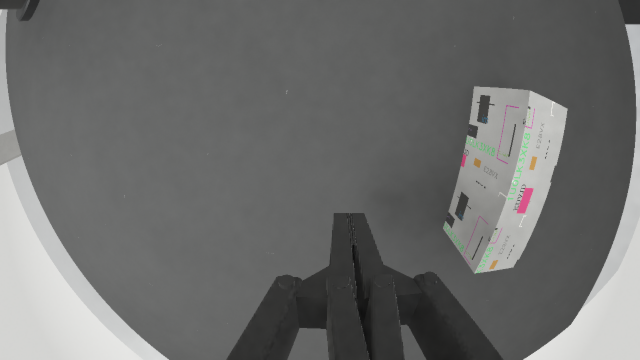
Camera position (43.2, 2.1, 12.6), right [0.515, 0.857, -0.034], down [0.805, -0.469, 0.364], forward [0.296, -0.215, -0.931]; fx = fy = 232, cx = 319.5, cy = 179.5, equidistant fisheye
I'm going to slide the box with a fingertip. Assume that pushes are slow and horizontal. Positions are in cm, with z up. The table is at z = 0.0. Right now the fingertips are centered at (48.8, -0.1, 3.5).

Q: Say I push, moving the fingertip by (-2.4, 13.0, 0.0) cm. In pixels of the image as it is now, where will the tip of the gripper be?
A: (538, 67)

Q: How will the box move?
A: It slides, and turns clockwise by about 20° (seen from above).
